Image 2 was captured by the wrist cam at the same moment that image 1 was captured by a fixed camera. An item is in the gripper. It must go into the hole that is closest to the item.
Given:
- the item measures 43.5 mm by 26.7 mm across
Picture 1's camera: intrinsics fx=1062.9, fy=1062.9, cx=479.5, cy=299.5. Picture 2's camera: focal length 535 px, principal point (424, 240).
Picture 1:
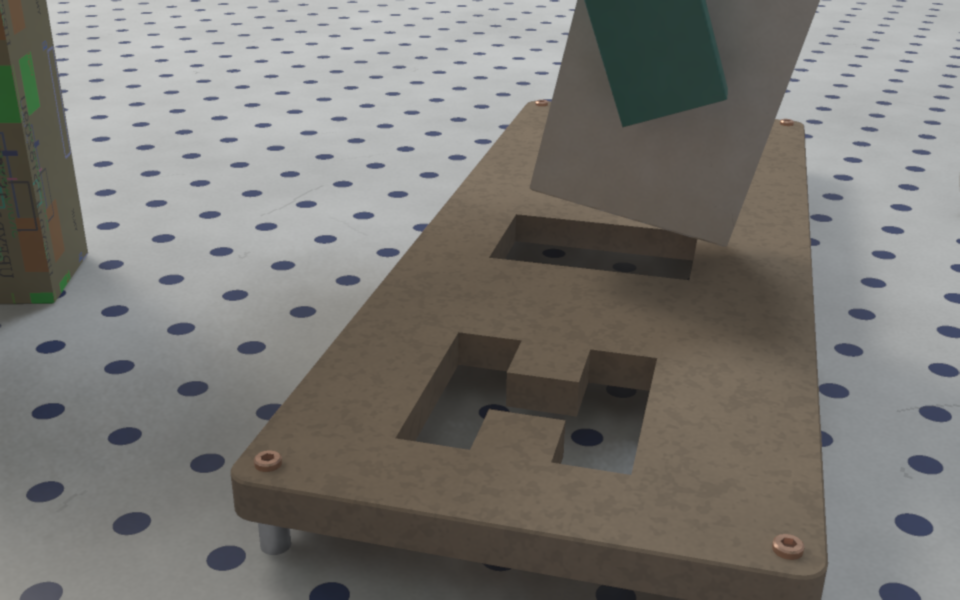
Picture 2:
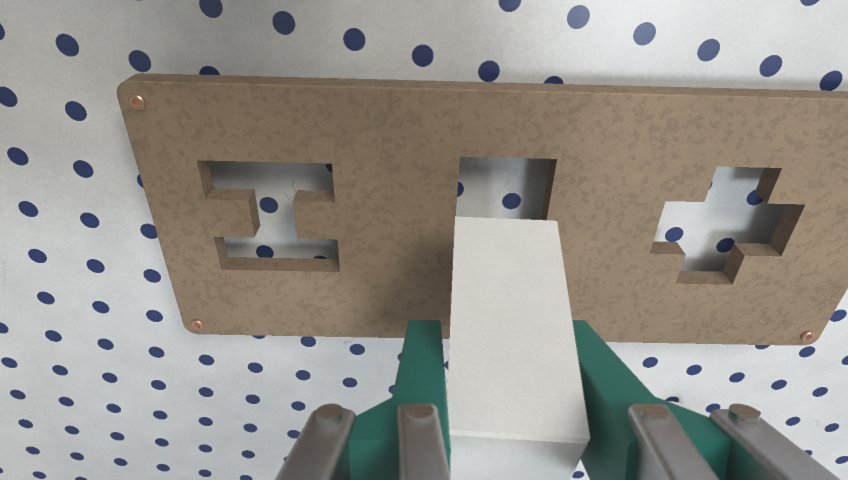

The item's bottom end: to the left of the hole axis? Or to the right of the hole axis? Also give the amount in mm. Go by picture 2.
3.6 mm left

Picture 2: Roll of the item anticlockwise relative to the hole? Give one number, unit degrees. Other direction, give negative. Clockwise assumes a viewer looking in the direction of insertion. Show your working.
Across its leading end, its midline runs from (455, 269) to (541, 273)
Matched to the hole, that would run from (455, 268) to (541, 274)
So it's rolled about 1° anticlockwise
Final answer: 1

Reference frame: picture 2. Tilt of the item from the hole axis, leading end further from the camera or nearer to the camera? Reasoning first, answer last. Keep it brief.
If it were straight, the item would be seen about 37° from end-on
It's seen about 48° from end-on
Its tail end leans 48 - 37 = 11° further from the camera, so its leading end points nearer to the camera
Final answer: Nearer

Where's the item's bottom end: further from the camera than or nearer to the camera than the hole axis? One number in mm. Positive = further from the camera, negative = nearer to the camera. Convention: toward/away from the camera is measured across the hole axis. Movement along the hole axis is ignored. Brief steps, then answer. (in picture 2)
Picture 2: leading end at (498, 271), hole at (500, 224)
Picture 1: leading end at (633, 194), hole at (596, 244)
Let g be the gap along the axis, d the offset away from picture 2's camera, and s the offset to the right in picture 2
s ≈ -3.6 mm
In picture 2 it looks 13.2 mm out along the axis: 0.53 g + 0.85 d + 0.02 s = 13.2
In picture 1 it looks 11.7 mm out along the axis: 0.92 g + 0.06 d + 0.38 s = 11.7
Solving: g = 13.7 mm, d = 7.0 mm
Final answer: 7.0

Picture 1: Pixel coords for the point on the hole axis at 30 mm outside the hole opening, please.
(604, 118)

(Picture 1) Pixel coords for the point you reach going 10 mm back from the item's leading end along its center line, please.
(646, 154)

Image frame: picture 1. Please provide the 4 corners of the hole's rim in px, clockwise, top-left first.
(516, 214), (698, 232), (689, 280), (488, 257)

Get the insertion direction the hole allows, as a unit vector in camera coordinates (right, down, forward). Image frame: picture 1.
[-0.01, 0.90, 0.44]

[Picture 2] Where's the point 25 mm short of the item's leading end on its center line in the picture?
(500, 343)

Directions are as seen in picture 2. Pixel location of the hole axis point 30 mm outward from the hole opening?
(514, 284)

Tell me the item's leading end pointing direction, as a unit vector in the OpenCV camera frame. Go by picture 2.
[0.07, -0.71, 0.70]

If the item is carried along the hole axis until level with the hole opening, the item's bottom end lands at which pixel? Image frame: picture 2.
(493, 245)

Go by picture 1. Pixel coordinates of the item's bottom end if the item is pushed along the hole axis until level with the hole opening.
(629, 251)

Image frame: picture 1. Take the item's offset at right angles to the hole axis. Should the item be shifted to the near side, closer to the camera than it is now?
No

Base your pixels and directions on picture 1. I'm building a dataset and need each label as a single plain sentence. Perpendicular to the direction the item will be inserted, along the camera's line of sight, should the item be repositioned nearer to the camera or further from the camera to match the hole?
It should be repositioned further from the camera.
